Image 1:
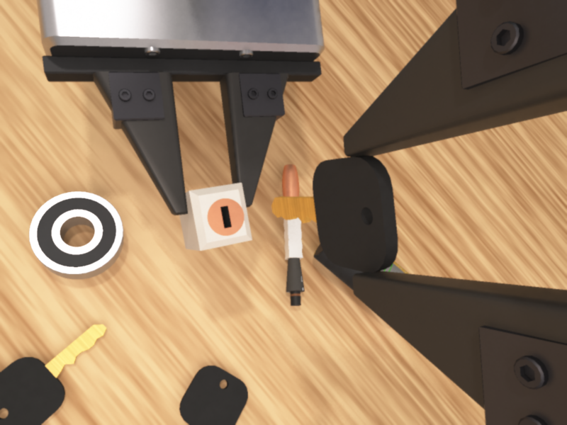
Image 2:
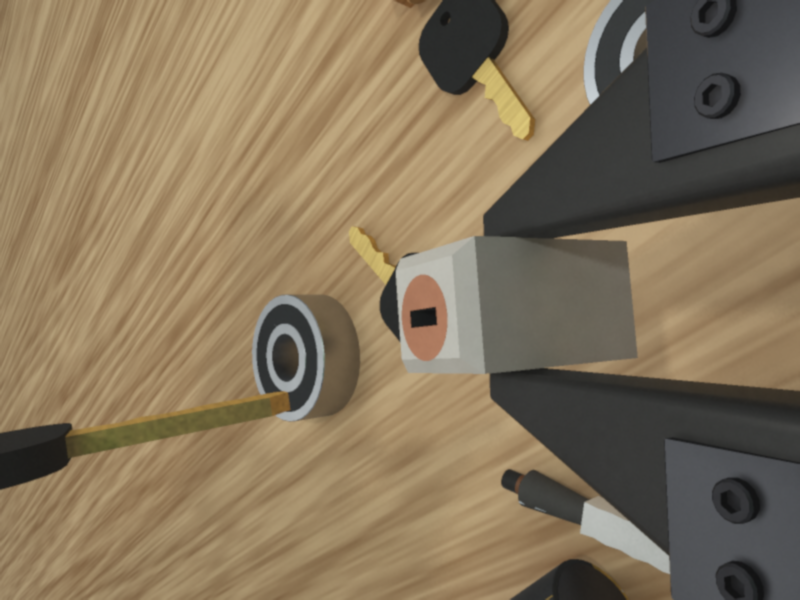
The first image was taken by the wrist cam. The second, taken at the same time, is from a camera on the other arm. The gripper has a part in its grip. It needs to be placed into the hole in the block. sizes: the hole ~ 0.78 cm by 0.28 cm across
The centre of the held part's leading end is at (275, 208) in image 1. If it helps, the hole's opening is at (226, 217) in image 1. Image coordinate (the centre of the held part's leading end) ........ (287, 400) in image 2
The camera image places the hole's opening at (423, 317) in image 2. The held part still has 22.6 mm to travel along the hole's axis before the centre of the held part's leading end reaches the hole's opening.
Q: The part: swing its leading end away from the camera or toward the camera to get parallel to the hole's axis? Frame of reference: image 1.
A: away

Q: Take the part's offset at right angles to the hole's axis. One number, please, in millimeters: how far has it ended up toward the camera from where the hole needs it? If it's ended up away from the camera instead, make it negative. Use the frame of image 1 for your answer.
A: -10.4 mm

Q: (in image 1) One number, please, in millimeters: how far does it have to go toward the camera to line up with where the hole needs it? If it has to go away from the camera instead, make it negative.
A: +10.4 mm

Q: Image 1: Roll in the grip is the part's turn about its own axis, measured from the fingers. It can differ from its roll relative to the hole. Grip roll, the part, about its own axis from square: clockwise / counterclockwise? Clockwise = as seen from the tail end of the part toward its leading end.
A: counterclockwise

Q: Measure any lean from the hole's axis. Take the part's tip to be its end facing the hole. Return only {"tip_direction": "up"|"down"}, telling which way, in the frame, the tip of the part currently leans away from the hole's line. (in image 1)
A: {"tip_direction": "up"}

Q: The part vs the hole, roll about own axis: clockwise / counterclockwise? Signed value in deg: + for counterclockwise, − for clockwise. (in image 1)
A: 0
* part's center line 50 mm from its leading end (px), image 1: (379, 215)
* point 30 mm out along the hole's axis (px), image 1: (251, 212)
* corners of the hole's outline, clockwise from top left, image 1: (220, 206), (227, 205), (231, 227), (224, 228)
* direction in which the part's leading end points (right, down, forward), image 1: [-0.47, -0.04, 0.88]
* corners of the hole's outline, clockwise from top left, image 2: (410, 310), (436, 306), (437, 325), (411, 328)
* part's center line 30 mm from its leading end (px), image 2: (36, 450)
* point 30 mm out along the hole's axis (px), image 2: (229, 326)
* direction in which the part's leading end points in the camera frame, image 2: [0.91, -0.13, 0.40]
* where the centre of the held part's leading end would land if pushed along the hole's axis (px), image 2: (427, 385)
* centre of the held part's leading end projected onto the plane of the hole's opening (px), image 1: (253, 212)

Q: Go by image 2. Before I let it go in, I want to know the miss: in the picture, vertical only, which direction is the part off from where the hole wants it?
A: Down

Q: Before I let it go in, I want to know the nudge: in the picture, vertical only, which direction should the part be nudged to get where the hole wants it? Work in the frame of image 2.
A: Up
